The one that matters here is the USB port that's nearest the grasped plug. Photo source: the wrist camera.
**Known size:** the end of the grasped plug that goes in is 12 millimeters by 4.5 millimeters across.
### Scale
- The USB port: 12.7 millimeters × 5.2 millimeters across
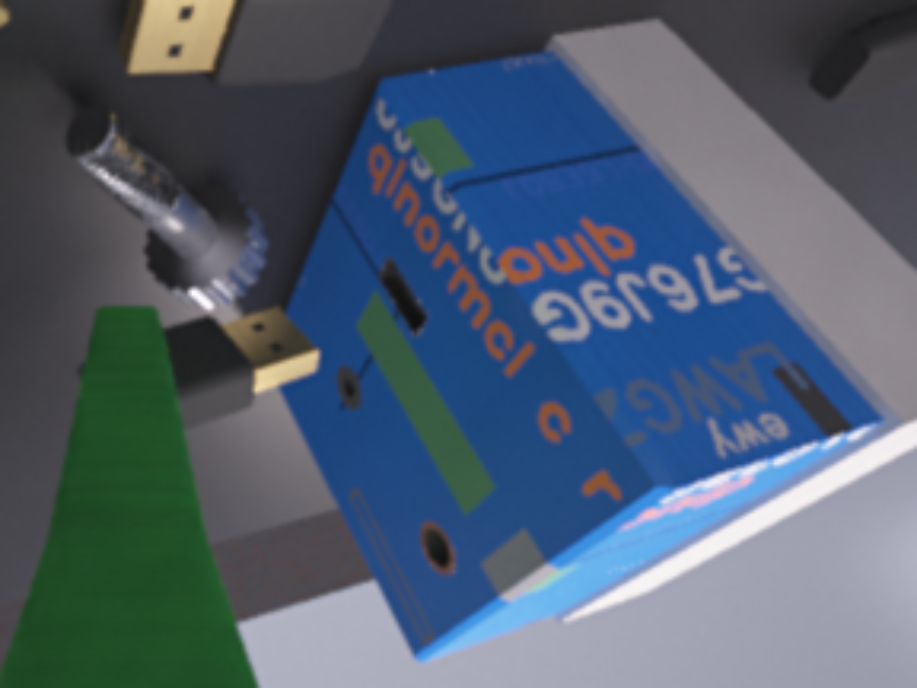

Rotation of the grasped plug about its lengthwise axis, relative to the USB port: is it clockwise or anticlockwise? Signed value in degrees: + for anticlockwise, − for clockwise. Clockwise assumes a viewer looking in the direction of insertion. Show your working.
Across its tip, its midline runs from [277, 316] to [318, 361]
Matched to the USB port, that would run from [278, 309] to [316, 368]
So it's rolled about 16° anticlockwise
Final answer: 16

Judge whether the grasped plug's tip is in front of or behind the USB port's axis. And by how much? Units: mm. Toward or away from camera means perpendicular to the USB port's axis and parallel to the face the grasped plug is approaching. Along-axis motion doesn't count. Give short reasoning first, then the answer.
Tip at [297, 338], USB port at [402, 296]
Gap along the axis ≈ 19.9 mm
Pushed straight in, it lands at [406, 311]
Its miss has a component of 0.2 px toward the viewer
Scale that way ≈ 3.51 px/mm
Offset = 0.2 / 3.51 = 0.1 mm
Final answer: 0.1 mm in front

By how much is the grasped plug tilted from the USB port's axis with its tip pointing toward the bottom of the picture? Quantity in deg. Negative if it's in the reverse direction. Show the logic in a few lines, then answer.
Tip at [297, 338]
20 mm back along its center line: [184, 375]
If it were straight, that would be at [179, 366]
The difference has a component of 9.0 px toward the bottom of the picture
At about 6.61 px/mm, that's 9.0 / 6.61 = 1.4 mm
Its rear end leans asin(1.4 / 20) = 4° that way, so its tip points toward the top of the picture
Final answer: -4

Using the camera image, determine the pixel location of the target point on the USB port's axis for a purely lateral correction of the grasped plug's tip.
[293, 322]
